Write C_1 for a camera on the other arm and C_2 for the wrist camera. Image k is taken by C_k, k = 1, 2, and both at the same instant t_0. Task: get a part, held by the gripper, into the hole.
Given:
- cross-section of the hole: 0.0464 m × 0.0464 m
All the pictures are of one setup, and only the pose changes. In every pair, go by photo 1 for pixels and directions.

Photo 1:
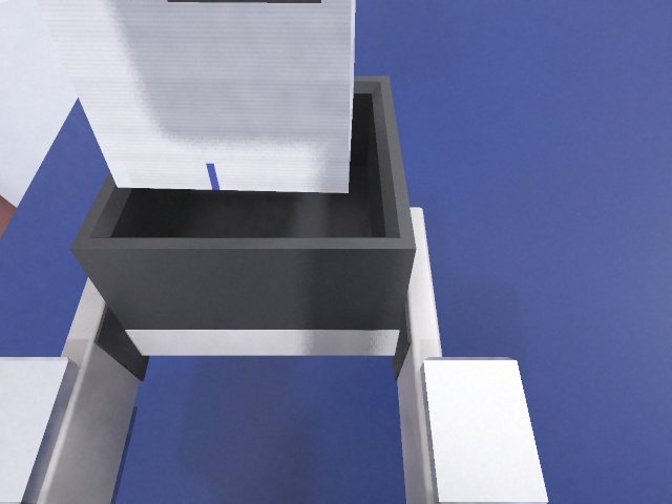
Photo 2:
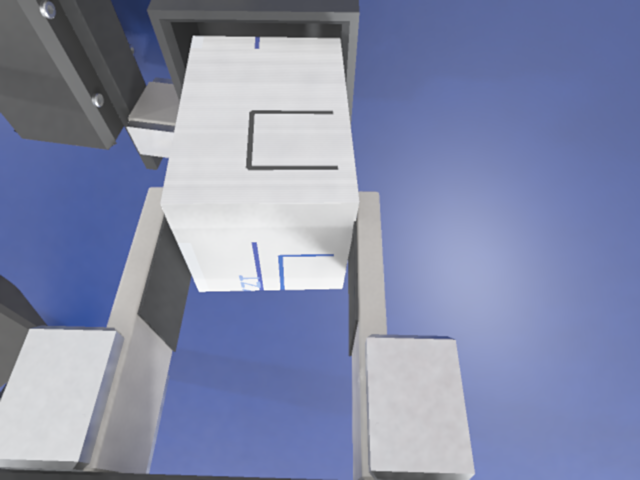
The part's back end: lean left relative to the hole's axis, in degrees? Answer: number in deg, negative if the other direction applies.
0
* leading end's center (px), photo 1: (252, 130)
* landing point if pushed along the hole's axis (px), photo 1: (254, 138)

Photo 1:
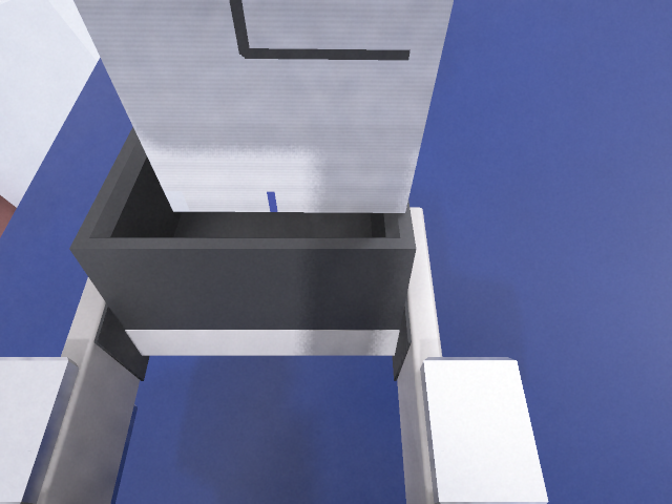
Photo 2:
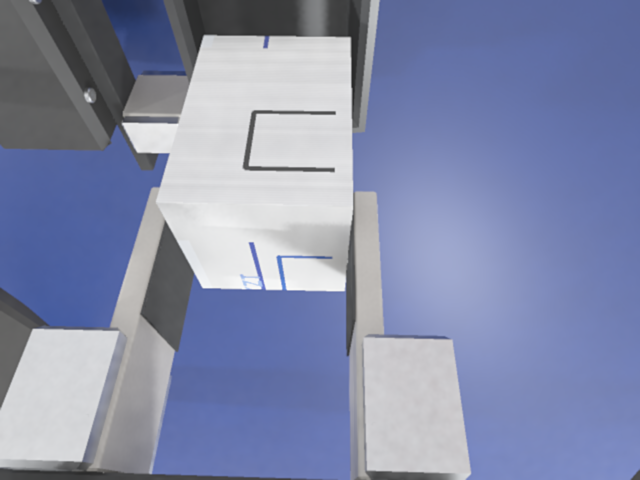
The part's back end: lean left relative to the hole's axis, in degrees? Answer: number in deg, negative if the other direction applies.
1
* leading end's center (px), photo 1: (295, 132)
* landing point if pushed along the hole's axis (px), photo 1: (296, 145)

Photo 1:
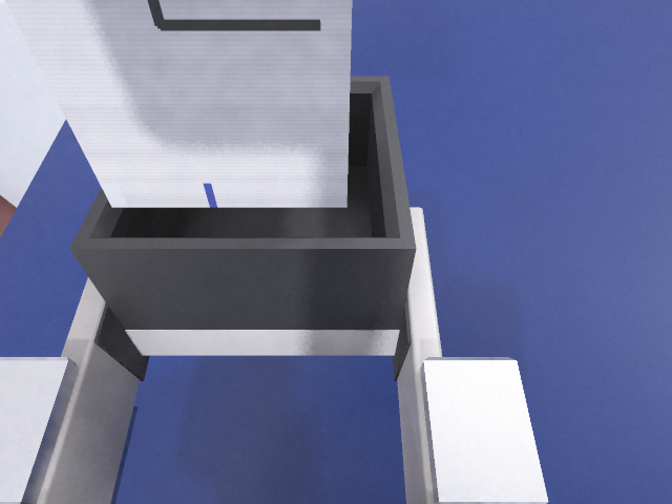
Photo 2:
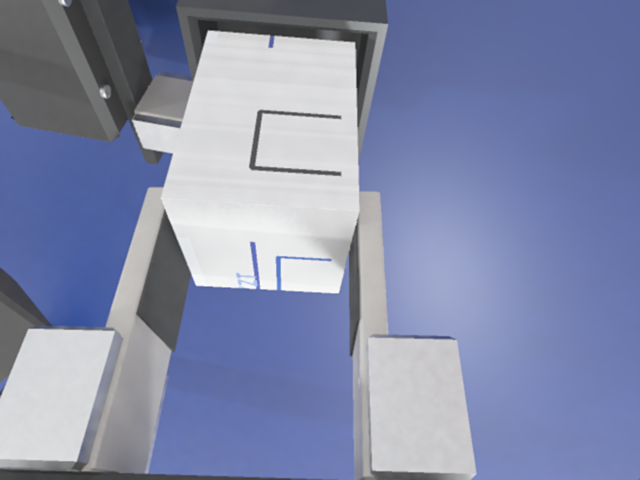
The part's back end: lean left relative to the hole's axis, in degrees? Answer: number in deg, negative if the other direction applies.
0
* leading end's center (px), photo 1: (245, 138)
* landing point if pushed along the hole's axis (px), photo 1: (246, 145)

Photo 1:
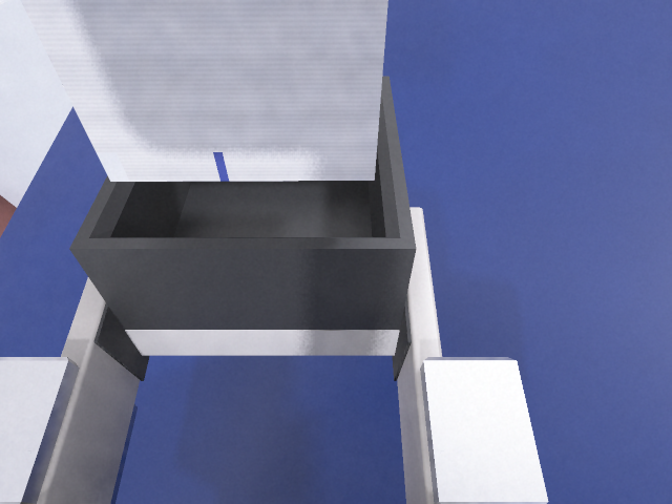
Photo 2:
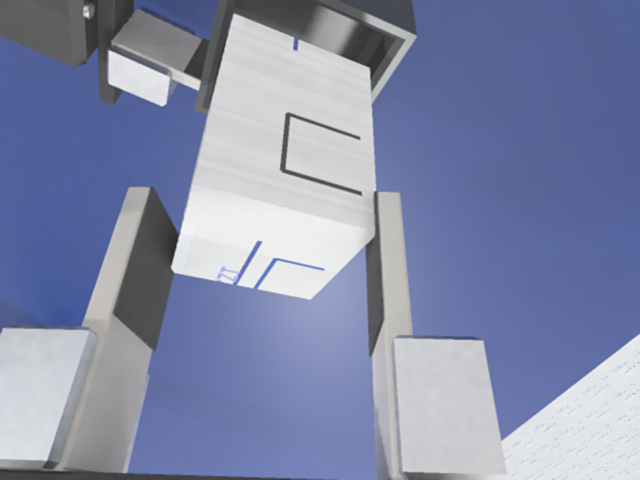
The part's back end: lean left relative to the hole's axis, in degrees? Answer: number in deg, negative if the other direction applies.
0
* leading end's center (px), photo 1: (257, 109)
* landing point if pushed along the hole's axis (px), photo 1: (264, 155)

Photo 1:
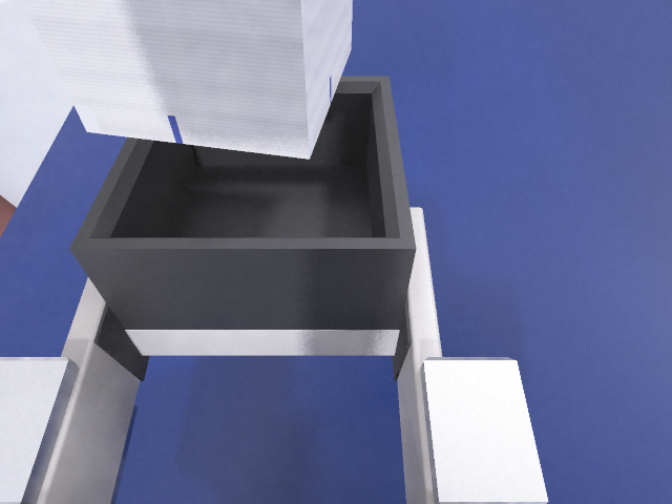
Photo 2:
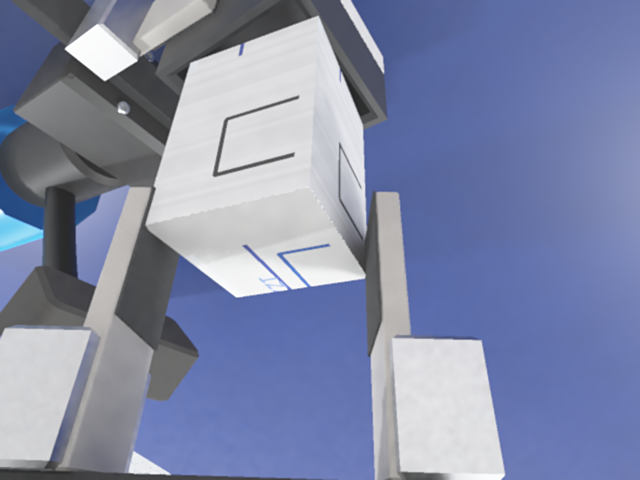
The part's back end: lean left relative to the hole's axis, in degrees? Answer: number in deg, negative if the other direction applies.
0
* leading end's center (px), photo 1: (234, 86)
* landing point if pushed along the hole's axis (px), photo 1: (241, 125)

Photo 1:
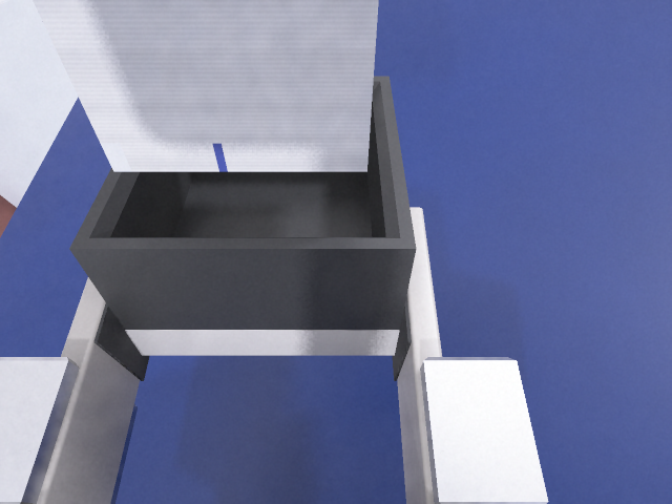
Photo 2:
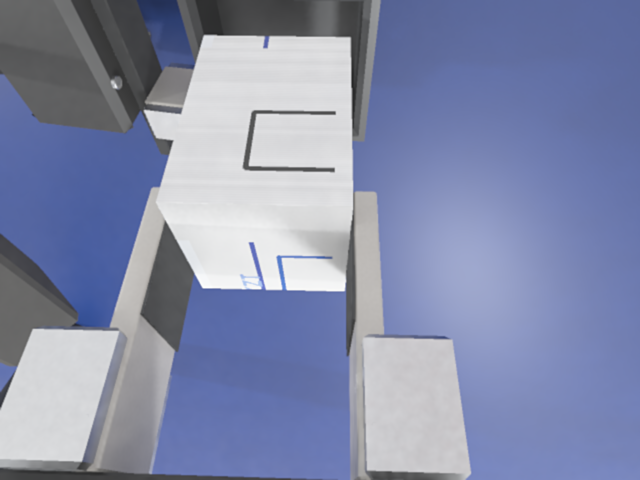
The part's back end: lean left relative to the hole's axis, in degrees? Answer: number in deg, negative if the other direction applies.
0
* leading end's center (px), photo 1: (255, 103)
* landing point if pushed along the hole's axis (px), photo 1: (261, 145)
